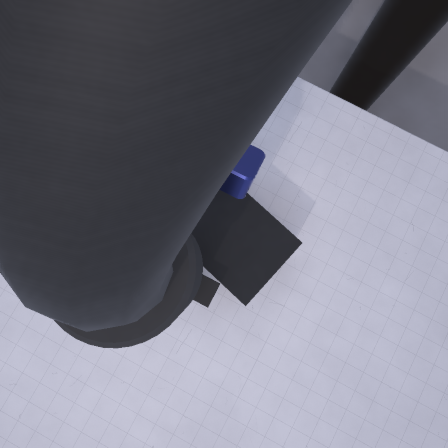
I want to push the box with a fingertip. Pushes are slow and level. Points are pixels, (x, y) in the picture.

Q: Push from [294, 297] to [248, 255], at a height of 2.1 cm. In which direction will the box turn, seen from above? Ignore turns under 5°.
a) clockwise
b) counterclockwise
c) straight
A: c
